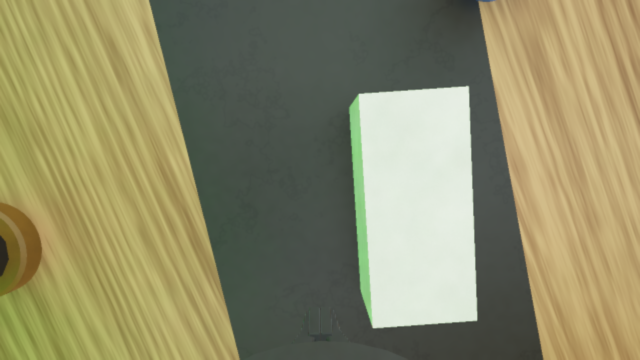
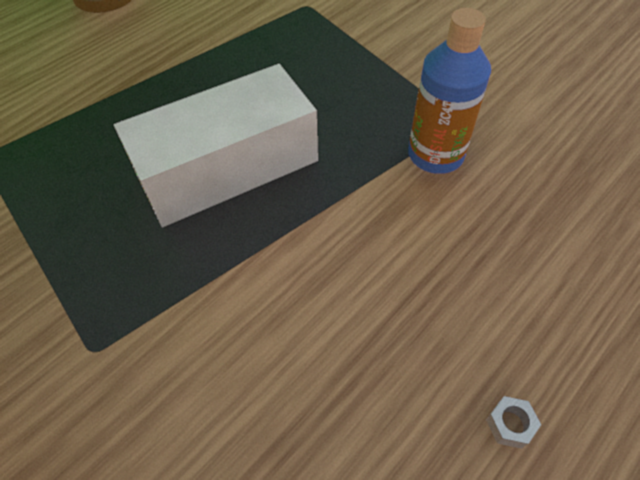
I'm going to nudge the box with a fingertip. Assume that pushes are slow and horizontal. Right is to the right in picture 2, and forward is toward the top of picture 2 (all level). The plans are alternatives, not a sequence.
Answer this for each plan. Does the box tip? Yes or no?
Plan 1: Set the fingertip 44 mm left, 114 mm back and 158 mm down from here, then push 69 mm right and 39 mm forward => No
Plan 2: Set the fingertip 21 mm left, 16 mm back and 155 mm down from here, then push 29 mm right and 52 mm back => No
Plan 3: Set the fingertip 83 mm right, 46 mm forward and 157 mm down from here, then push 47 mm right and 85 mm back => No
